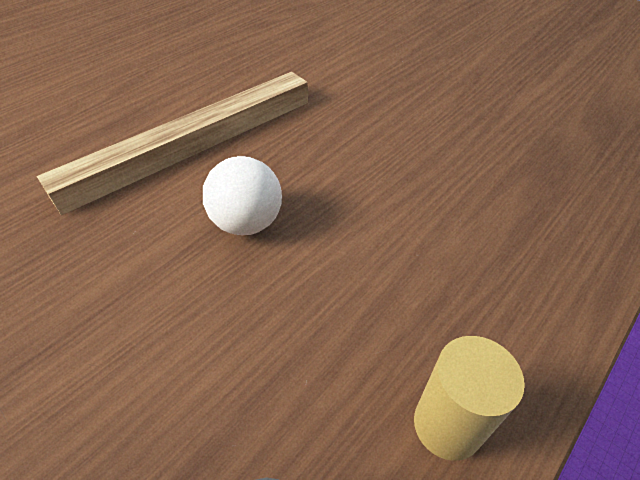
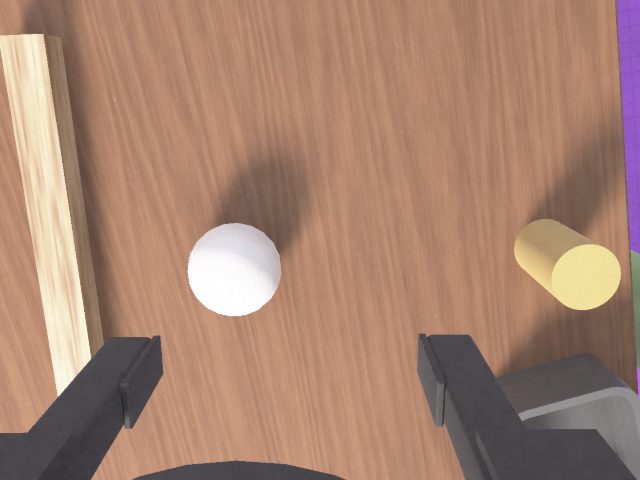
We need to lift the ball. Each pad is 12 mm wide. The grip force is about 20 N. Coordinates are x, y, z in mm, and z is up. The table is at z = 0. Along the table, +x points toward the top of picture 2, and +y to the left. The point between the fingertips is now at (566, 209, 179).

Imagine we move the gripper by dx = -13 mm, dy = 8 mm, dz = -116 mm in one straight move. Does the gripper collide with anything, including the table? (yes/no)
no
